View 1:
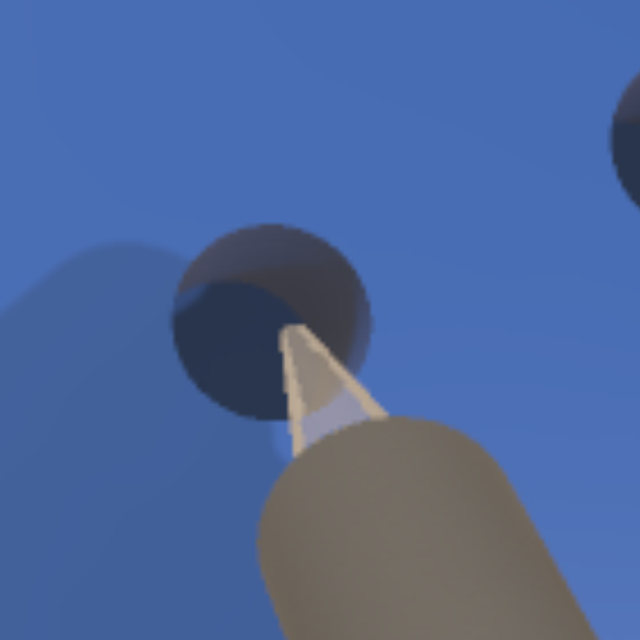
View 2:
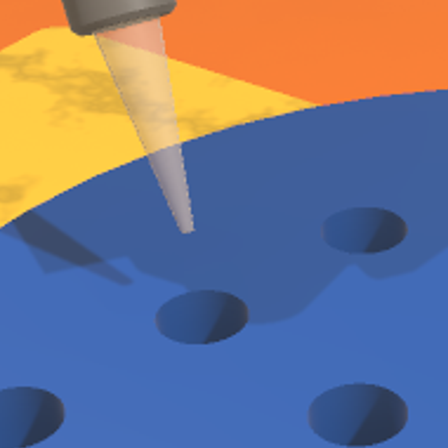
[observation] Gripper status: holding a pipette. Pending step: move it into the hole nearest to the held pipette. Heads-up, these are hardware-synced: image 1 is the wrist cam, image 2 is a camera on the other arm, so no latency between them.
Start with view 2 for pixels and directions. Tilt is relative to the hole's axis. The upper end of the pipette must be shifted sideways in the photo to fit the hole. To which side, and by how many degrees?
Right, 10°
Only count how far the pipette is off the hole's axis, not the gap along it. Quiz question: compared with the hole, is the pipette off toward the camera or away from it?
Away from it
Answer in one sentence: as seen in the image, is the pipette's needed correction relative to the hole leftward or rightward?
Its needed correction is rightward.
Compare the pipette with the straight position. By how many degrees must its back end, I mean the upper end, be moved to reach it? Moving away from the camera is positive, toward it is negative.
-28°
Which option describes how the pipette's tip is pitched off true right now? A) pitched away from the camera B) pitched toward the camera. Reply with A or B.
B
